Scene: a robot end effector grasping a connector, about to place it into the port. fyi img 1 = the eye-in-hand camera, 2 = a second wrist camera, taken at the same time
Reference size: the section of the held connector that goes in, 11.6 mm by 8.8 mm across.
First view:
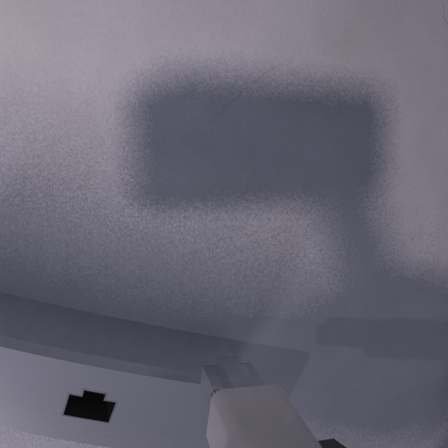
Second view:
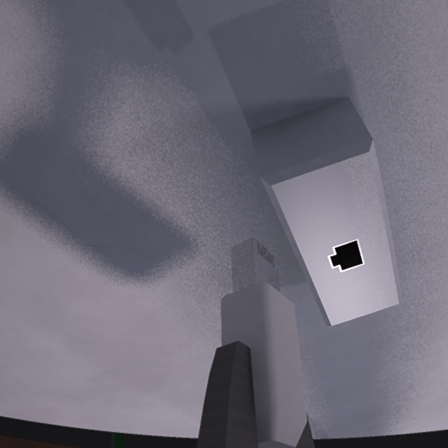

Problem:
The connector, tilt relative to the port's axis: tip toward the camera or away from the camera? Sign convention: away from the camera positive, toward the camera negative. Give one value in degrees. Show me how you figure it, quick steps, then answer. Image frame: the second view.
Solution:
Tip at (254, 252)
30 mm back along its center line: (261, 358)
If it were straight, that would be at (271, 353)
The difference has a component of 3.4 px away from the camera
At about 2.23 px/mm, that's 3.4 / 2.23 = 1.5 mm
Its rear end leans asin(1.5 / 30) = 3° that way, so its tip points toward the camera
Answer: -3
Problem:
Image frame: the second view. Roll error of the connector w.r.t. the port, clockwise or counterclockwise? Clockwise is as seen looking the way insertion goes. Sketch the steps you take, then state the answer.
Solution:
Across its tip, its midline runs from (240, 258) to (268, 246)
Matched to the port, that would run from (238, 256) to (270, 248)
So it's rolled about 15° counterclockwise
Answer: counterclockwise
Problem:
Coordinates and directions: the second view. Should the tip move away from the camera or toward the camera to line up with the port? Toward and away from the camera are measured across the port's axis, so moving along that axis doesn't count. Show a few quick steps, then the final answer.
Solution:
The second view: tip at (254, 252), port at (349, 255)
The first view: tip at (225, 376), port at (89, 408)
Let g be the gap along the axis, d the offset away from the second view's camera, and s the offset to the right in the second view
s ≈ -25.6 mm
In the second view it looks -8.8 mm out along the axis: 0.79 g + 0.61 d + 0.07 s = -8.8
In the first view it looks 31.5 mm across the axis (right is positive): -0.94 d - 0.35 s = 31.5
Solving: g = 9.6 mm, d = -24.0 mm
Answer: away
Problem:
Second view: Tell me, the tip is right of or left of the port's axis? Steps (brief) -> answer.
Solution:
Tip at (254, 252), port at (349, 255)
Gap along the axis ≈ 9.9 mm
Pushed straight in, it lands at (250, 226)
Its miss has a component of 87.8 px left
Scale that way ≈ 3.43 px/mm
Offset = 87.8 / 3.43 = 25.6 mm
Answer: left
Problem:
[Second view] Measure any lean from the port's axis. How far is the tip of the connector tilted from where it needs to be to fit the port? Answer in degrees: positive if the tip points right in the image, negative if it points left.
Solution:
+5°
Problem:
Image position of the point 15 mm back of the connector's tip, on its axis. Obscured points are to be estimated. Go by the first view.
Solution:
(243, 412)
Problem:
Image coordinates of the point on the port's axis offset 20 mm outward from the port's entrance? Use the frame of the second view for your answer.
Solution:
(366, 307)
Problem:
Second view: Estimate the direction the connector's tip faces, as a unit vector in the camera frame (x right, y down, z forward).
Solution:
[-0.05, -0.74, 0.67]
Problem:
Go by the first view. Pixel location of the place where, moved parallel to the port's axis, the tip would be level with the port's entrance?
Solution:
(214, 353)
